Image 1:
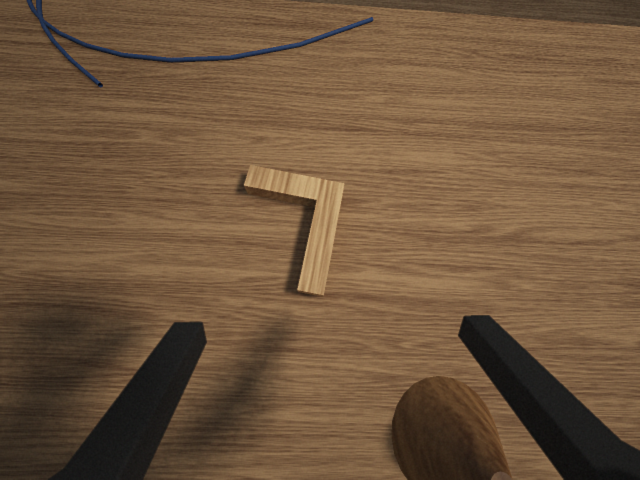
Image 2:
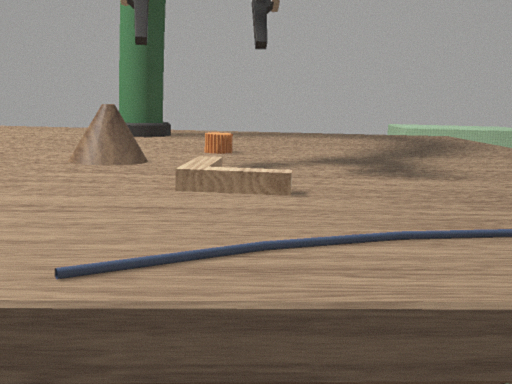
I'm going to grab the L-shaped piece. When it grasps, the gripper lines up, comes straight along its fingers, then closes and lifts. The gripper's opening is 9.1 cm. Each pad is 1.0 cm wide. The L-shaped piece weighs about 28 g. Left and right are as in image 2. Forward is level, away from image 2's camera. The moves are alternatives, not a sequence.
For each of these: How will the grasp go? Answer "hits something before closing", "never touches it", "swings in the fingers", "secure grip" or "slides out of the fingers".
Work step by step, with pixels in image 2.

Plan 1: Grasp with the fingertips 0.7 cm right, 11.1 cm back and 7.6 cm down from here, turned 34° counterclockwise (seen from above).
Open fingertips: (139, 147) and (246, 142)
Their height above the table: 3.3 cm
Way in: clear.
Between the pads: nothing. They close 1.8 cm short of it.
Answer: never touches it

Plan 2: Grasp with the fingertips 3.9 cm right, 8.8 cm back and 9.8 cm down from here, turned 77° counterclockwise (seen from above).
Open fingertips: (235, 181) and (250, 166)
Their height above the table: 1.1 cm
Way in: clear.
The fingers overlap it by 1.0 cm from their tips.
Width at the pads: 2.0 cm
Once gripped, the pads press on it head-on.
Weight: about 28 g
Center of mass: (218, 175)
The pads can hold that.
Answer: secure grip
